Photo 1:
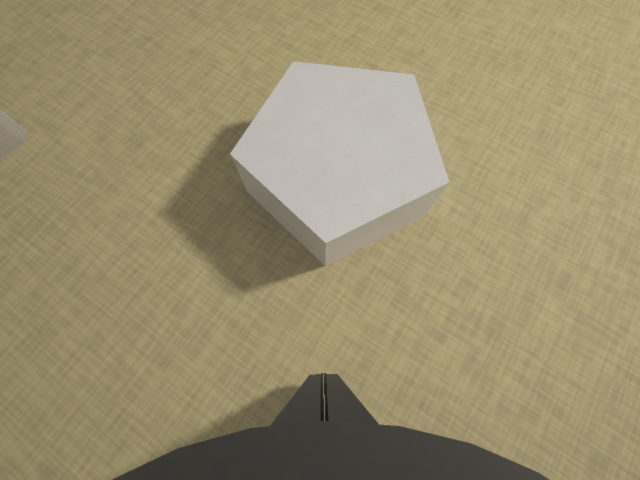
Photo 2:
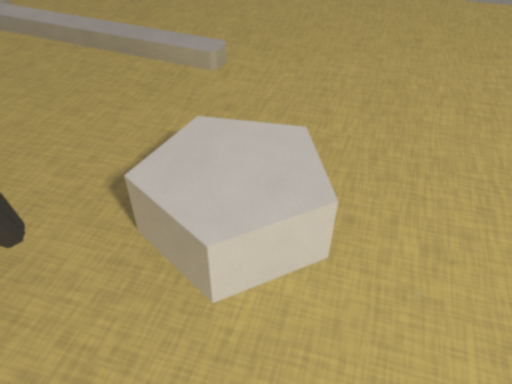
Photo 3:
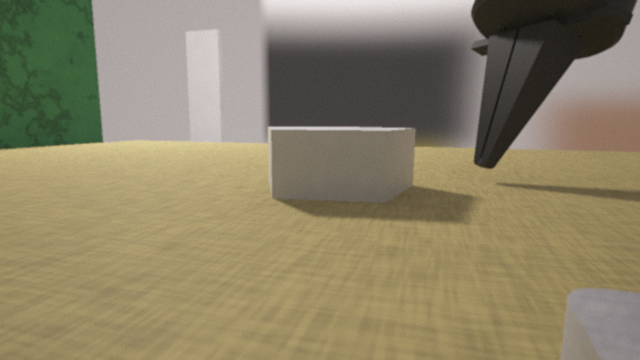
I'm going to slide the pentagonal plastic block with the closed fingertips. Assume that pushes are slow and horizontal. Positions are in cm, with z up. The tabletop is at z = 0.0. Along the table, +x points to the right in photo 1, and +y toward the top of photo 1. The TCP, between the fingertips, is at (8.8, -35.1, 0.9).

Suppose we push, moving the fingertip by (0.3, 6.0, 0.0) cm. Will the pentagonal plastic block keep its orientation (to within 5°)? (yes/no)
yes

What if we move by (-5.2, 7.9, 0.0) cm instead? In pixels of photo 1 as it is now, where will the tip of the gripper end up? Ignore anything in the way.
(205, 188)

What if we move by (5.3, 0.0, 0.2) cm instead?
(471, 382)

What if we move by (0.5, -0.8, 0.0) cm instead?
(337, 407)

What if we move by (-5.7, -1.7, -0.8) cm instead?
(169, 429)
